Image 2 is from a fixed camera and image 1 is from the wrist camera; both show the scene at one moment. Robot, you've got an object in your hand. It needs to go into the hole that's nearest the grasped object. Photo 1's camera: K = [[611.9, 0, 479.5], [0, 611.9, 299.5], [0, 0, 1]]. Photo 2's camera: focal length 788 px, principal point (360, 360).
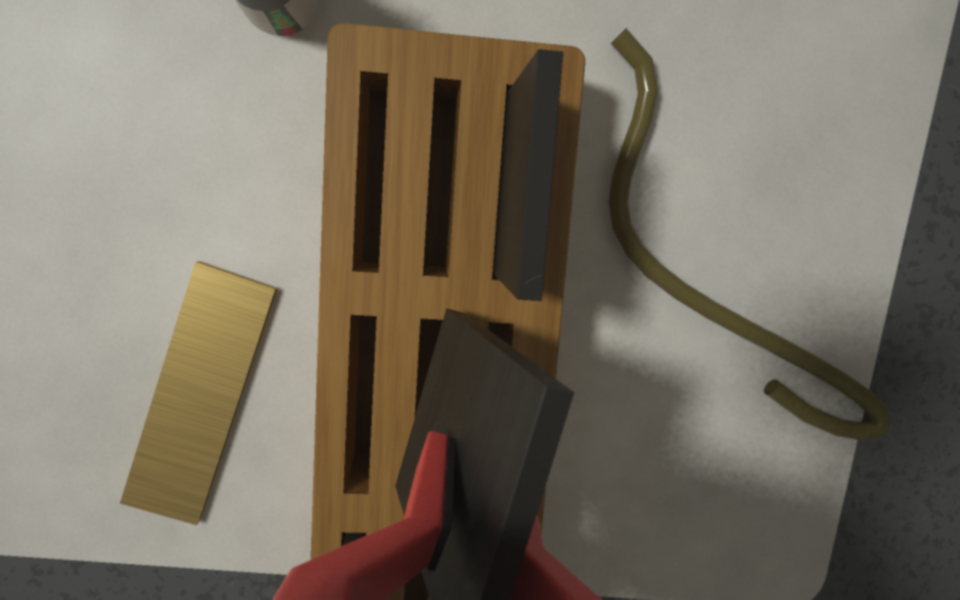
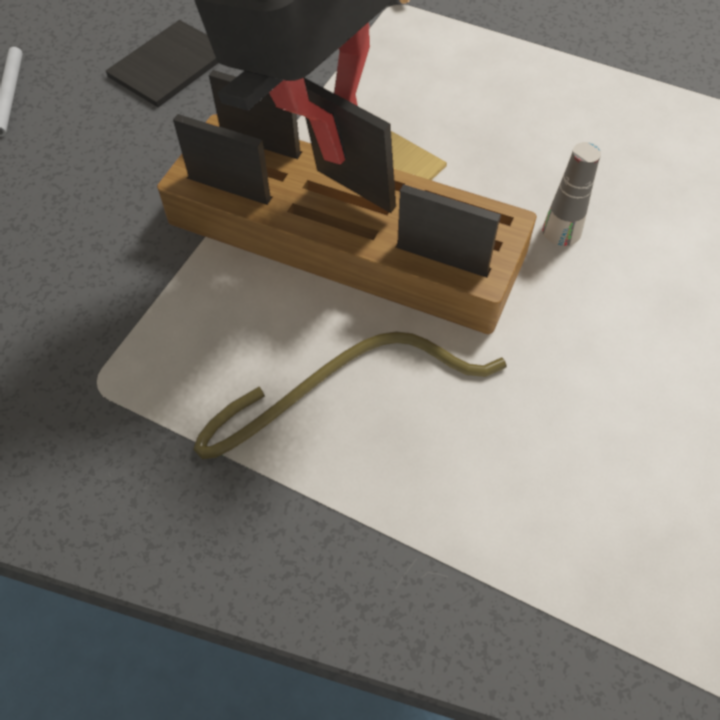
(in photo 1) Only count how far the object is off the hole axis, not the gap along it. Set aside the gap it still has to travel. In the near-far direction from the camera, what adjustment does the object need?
Move it farther from the camera.
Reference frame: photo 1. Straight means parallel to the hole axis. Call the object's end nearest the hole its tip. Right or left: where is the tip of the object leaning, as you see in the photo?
left
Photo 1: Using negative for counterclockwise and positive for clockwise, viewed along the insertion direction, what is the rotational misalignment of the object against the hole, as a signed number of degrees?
+13°
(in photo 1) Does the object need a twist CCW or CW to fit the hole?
It needs a 13° twist CCW.
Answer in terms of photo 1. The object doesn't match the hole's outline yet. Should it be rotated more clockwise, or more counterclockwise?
It should be rotated more counterclockwise.
